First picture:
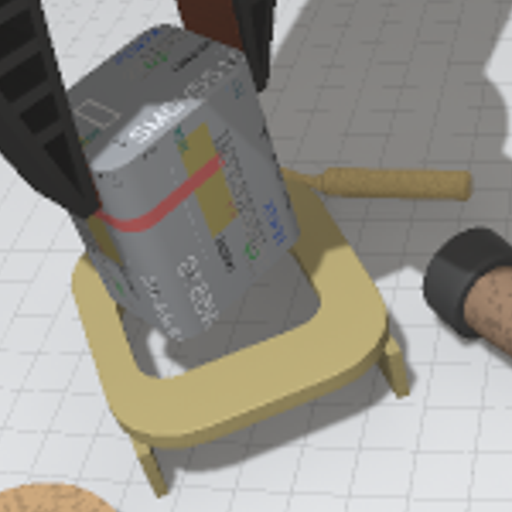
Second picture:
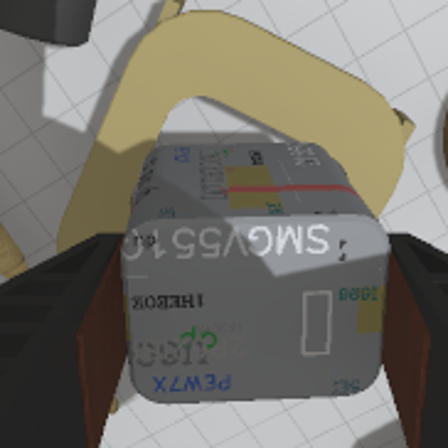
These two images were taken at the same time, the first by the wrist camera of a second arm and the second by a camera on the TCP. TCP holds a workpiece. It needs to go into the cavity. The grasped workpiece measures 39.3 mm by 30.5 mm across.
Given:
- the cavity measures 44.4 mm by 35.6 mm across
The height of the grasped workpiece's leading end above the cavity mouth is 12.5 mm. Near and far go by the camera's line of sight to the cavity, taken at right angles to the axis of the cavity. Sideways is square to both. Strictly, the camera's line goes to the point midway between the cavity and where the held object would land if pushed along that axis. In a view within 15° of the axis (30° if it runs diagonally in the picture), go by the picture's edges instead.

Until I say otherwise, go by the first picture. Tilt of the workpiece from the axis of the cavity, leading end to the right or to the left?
Right
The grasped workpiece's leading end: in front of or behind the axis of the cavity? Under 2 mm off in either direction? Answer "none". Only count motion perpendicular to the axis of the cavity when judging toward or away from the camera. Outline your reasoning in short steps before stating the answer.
The first picture: leading end at (204, 262), cavity at (215, 302)
The second picture: leading end at (238, 213), cavity at (238, 197)
Let g be the gap along the axis, d the offset away from the first picture's camera, and s the offset to the right in the first picture
s ≈ 0.2 mm
In the first picture it looks 9.1 mm out along the axis: 0.76 g + 0.65 d = 9.1
In the second picture it looks 3.3 mm out along the axis: 0.31 g + 0.85 d - 0.43 s = 3.3
Solving: g = 12.5 mm, d = -0.6 mm
Answer: none
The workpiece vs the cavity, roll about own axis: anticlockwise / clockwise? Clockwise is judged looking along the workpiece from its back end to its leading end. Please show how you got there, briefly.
Across its leading end, its midline runs from (144, 317) to (261, 210)
Matched to the cavity, that would run from (126, 296) to (281, 228)
So it's rolled about 26° anticlockwise
Answer: Anticlockwise
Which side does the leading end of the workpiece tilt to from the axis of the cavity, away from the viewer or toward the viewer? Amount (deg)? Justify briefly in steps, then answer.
If it were straight, the workpiece would be seen about 51° from end-on
It's seen about 48° from end-on
Its back end leans 51 - 48 = 3° toward the viewer, so its leading end points away from the viewer
Answer: 3 degrees away
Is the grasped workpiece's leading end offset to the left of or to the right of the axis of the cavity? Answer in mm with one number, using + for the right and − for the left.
0.2
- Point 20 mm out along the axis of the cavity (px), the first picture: (194, 236)
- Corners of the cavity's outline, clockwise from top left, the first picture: (109, 291), (280, 225), (331, 314), (144, 388)
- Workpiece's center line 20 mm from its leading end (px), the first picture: (177, 197)
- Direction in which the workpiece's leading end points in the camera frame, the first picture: [0.10, 0.70, 0.71]
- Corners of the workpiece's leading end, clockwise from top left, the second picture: (144, 148), (328, 144), (324, 273), (151, 279)
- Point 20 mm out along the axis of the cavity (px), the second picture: (236, 228)
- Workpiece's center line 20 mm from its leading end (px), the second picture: (244, 247)
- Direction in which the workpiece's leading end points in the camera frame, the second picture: [-0.08, -0.36, 0.93]
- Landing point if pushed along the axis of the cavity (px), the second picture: (239, 195)
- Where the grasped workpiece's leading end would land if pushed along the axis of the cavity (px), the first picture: (217, 303)
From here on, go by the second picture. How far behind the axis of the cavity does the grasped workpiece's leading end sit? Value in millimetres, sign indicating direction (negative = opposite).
-0.6
